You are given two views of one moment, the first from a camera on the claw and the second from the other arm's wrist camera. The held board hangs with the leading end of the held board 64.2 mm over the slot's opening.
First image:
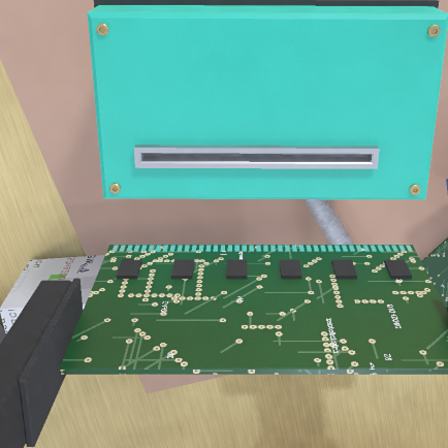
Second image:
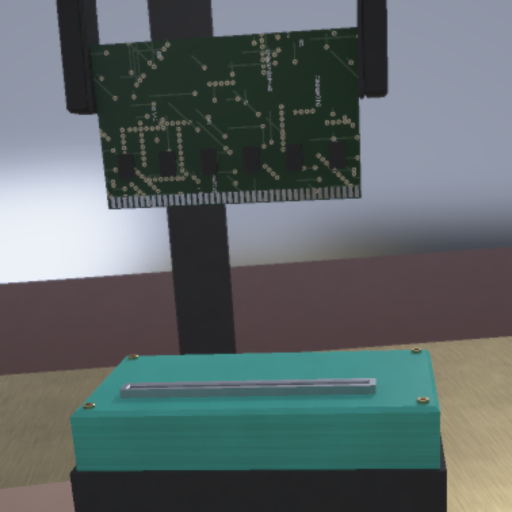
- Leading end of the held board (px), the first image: (261, 246)
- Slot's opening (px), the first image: (256, 158)
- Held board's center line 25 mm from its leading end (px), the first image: (263, 296)
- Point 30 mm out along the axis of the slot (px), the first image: (258, 190)
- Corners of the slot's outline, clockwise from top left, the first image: (142, 153), (370, 154), (369, 162), (142, 161)
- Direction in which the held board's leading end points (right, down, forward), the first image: [0.00, -0.38, 0.93]
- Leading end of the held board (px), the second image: (233, 203)
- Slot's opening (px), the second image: (246, 384)
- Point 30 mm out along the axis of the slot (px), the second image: (241, 302)
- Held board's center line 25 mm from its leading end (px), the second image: (227, 125)
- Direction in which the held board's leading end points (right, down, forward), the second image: [0.06, 0.94, 0.33]
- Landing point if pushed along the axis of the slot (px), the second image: (245, 385)
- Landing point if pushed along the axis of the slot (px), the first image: (256, 163)
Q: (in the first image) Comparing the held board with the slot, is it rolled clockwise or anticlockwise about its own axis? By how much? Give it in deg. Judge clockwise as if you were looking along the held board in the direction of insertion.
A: 0°
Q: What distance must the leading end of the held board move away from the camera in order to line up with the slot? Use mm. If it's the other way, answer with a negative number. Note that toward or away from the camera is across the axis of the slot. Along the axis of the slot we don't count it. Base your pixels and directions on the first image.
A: -2
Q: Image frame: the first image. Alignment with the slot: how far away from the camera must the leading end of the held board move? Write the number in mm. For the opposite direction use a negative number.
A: -2
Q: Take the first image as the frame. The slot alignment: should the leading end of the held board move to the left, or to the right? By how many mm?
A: 0 mm
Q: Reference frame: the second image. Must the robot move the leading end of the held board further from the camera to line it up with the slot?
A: Yes
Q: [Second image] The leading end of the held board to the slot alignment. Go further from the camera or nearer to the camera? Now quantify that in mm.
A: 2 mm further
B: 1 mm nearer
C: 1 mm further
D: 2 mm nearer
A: A
